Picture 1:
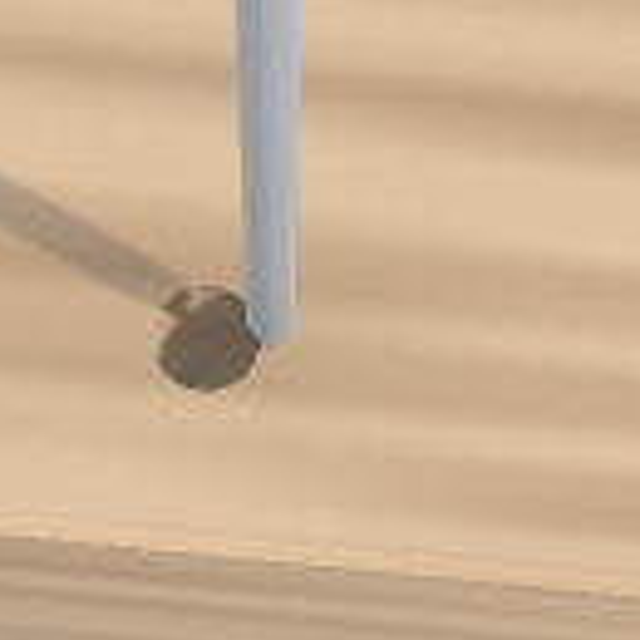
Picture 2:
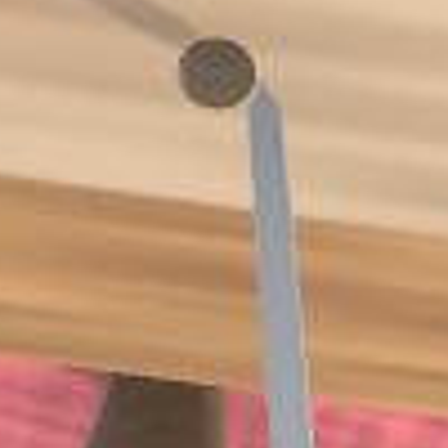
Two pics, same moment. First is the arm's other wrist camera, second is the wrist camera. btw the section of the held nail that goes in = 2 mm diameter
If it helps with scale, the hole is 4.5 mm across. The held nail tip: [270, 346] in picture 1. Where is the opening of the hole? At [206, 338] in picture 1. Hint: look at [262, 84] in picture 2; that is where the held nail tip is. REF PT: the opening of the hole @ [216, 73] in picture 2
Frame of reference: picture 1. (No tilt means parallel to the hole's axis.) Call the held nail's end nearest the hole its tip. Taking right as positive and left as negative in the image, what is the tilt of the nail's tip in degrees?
-4°

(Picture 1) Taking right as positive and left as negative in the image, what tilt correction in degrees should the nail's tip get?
4°

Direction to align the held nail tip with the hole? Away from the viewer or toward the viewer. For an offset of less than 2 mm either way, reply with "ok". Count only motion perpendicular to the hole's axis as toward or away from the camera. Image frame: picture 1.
ok

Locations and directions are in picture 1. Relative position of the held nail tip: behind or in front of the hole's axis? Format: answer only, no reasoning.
In front

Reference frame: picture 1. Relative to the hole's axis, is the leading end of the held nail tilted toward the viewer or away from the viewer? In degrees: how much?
Away, 9°
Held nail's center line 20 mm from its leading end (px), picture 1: [268, 94]
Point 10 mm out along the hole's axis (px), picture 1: [171, 188]
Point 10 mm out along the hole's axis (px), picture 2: [204, 154]
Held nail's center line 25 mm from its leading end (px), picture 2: [286, 377]
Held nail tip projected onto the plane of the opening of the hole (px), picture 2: [262, 83]
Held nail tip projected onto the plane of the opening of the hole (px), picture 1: [271, 349]
